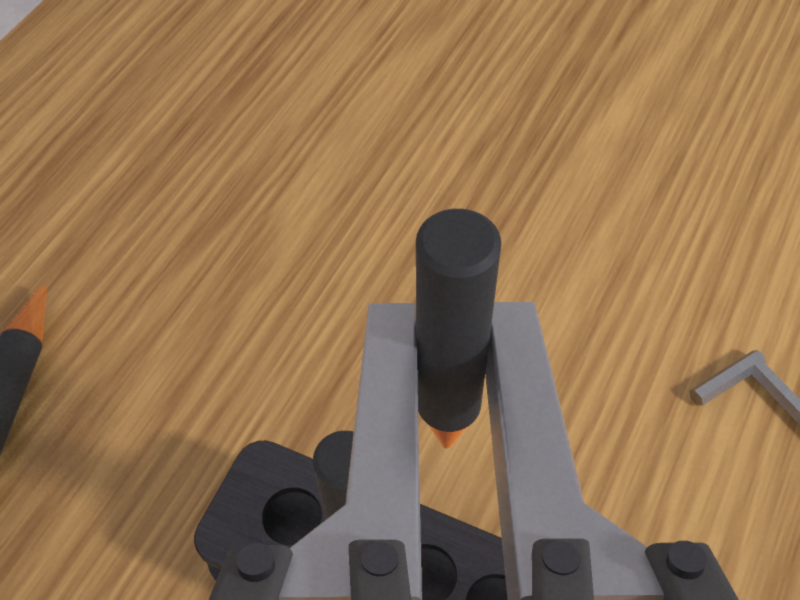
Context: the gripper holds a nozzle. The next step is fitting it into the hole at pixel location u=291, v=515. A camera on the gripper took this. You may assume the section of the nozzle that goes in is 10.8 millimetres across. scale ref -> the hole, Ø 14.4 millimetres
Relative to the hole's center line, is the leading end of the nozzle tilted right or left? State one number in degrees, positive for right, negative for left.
0
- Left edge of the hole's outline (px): (261, 520)

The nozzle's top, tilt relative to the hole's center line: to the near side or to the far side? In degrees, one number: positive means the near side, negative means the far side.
0
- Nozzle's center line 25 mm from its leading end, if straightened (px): (450, 385)
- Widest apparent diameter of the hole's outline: 61 px
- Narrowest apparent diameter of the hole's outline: 56 px

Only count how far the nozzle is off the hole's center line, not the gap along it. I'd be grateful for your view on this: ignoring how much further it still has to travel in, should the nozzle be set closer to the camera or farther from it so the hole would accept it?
farther
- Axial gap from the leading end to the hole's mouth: 4.37 cm
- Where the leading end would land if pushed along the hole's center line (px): (441, 518)
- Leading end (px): (446, 443)

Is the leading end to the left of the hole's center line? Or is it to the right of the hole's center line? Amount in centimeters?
Right, 3.51 cm

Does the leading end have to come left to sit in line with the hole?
Yes
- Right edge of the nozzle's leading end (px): (451, 442)
